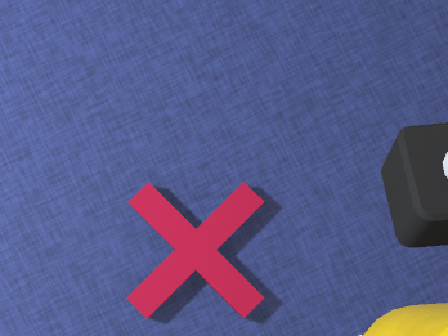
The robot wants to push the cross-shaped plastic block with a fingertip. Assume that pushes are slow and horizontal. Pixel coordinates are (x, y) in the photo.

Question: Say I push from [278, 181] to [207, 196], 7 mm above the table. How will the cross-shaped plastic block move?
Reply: It slides, and turns counterclockwise by about 20° (seen from above).
